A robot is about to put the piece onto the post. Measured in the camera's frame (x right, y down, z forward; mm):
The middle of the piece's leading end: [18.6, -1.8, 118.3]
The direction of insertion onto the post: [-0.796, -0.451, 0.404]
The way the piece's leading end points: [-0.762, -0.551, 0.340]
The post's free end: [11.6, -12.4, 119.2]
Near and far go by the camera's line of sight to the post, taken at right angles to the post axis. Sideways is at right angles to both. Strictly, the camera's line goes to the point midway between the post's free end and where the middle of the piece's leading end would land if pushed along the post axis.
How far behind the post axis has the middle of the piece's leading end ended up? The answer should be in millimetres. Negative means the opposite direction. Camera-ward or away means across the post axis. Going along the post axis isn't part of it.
+3.0

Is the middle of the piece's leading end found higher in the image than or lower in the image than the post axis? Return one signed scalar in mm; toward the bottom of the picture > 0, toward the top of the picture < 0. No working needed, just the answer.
+6.3

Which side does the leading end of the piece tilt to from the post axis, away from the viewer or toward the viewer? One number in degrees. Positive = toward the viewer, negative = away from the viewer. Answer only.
+3

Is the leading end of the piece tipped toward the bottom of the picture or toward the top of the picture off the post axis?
Up
